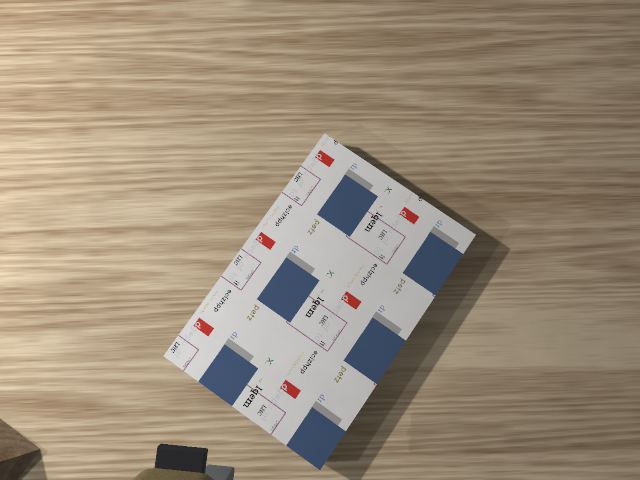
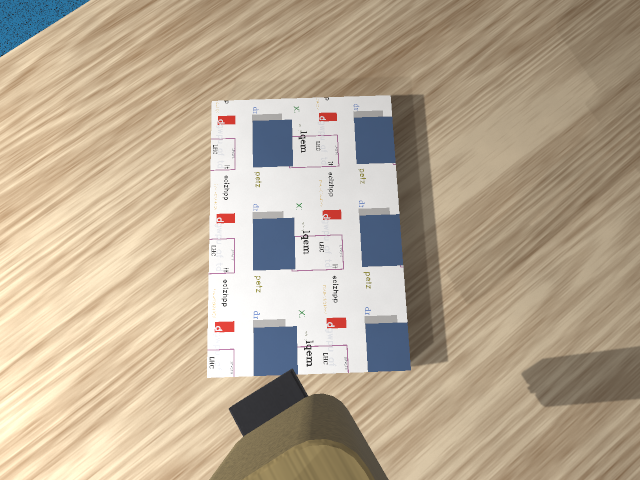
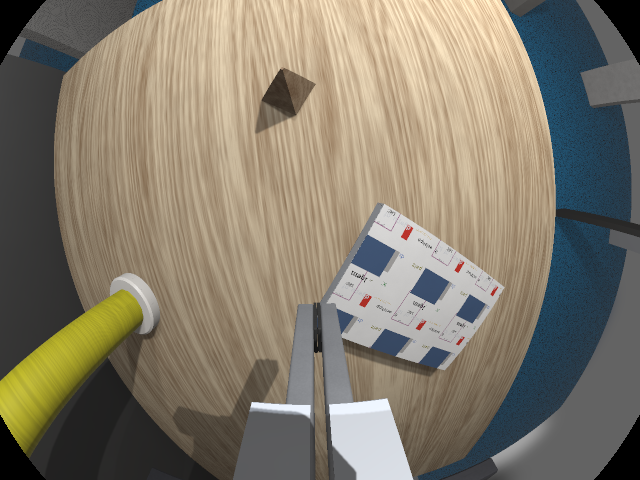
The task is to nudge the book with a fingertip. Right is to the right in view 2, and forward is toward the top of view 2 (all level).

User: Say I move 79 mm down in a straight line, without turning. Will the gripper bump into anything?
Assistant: No.
